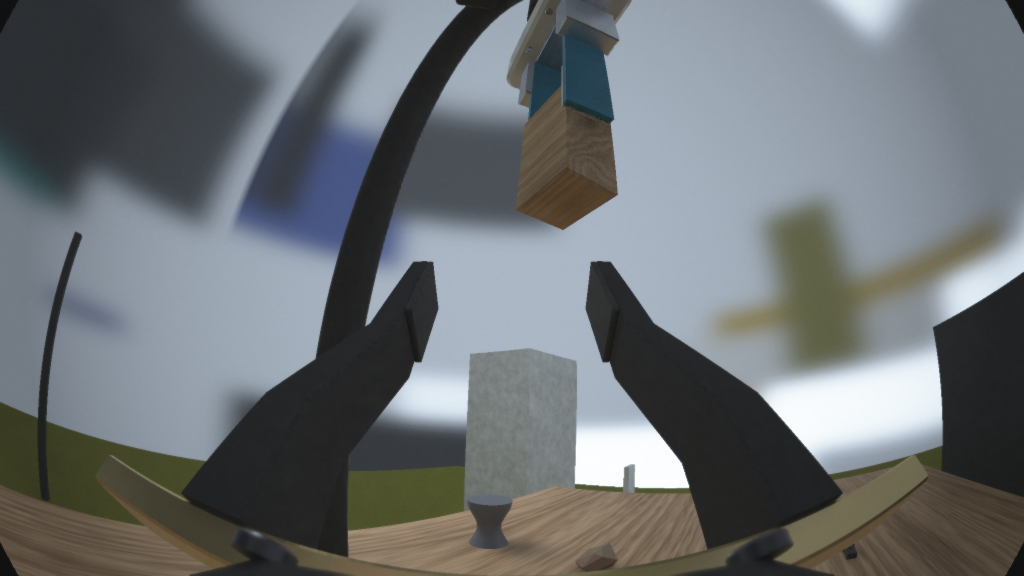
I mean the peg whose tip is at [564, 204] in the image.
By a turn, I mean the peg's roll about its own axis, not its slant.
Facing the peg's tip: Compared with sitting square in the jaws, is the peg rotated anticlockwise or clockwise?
clockwise

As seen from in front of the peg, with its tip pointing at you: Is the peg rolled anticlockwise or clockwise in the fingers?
clockwise
